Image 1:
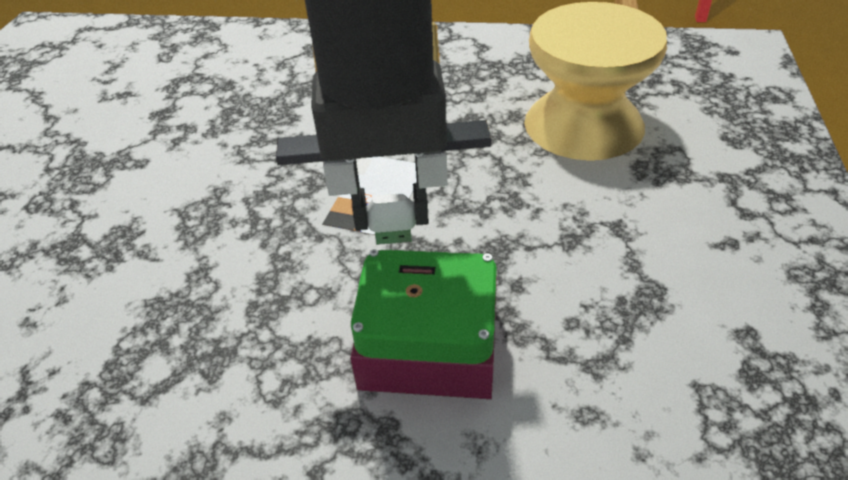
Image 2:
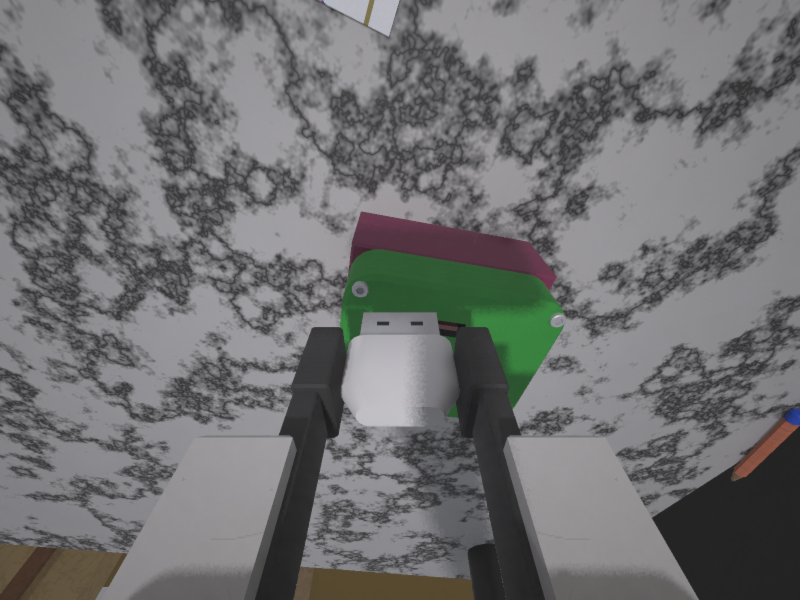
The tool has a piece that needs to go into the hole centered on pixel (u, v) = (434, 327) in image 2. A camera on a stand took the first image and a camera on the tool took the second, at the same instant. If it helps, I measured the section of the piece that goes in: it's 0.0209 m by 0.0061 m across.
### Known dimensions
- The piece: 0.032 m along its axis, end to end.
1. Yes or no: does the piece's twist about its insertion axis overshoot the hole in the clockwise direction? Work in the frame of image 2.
No

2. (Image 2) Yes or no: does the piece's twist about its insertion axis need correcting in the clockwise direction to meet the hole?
Yes

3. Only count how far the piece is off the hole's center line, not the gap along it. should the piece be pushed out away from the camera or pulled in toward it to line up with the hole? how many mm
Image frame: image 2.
pushed out away from the camera, 14.3 mm

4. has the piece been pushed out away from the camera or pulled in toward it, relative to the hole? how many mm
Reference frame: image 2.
pulled in toward the camera, 14.3 mm

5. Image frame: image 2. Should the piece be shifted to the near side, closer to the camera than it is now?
No

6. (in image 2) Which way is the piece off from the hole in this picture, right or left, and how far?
Left, 10.7 mm
